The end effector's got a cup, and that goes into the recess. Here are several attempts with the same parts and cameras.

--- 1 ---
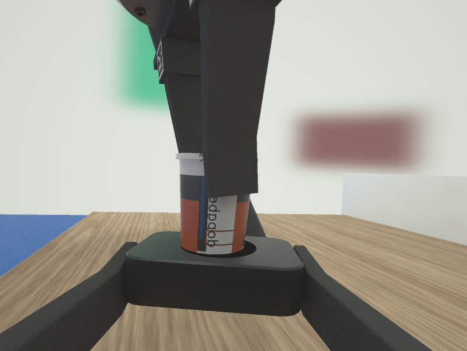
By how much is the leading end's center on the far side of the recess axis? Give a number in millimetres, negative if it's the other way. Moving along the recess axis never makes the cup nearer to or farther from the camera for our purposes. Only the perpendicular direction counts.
0.8

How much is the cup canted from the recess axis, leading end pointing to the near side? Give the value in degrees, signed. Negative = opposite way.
0
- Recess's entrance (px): [218, 245]
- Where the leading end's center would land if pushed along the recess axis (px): [212, 244]

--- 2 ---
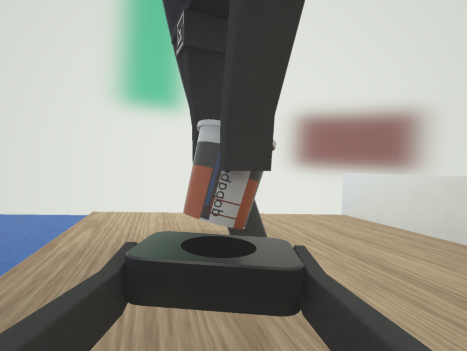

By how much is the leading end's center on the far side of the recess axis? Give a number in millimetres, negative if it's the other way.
-0.9

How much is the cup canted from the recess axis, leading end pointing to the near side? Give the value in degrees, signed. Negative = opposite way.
5
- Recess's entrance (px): [218, 245]
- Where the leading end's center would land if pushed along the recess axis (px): [212, 245]

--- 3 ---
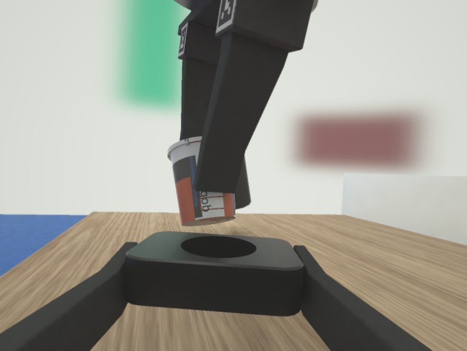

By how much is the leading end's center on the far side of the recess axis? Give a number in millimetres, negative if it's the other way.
16.8

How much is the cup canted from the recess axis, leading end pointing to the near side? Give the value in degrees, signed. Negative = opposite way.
18
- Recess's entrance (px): [218, 245]
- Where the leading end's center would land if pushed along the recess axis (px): [208, 235]

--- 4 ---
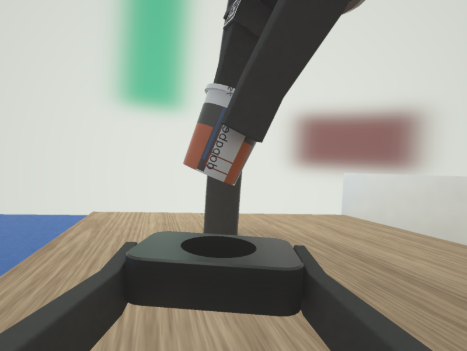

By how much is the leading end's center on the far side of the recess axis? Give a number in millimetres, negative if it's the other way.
14.8
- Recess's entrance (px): [218, 245]
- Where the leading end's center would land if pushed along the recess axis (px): [205, 236]

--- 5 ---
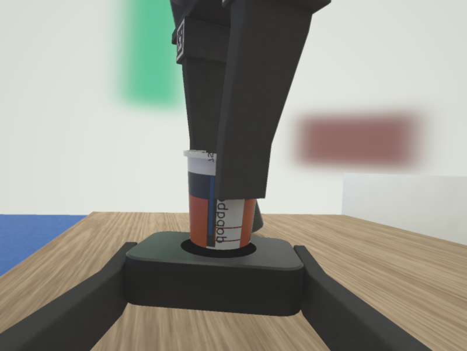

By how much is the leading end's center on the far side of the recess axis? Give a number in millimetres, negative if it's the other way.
4.4

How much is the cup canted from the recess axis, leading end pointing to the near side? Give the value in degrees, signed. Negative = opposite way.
-6
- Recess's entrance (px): [218, 245]
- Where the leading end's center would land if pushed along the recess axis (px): [220, 242]

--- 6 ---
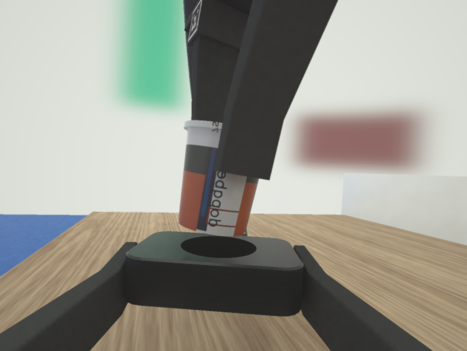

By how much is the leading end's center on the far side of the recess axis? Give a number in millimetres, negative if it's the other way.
-8.0
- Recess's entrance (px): [218, 245]
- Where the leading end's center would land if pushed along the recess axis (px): [210, 251]

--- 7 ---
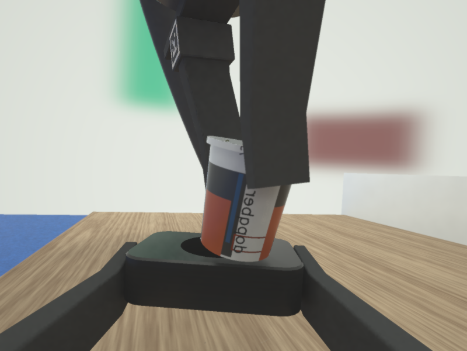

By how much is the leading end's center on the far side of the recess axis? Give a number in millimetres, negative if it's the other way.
-12.0

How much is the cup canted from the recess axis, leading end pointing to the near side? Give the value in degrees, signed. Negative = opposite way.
-9
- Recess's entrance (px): [218, 245]
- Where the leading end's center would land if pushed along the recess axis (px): [234, 255]
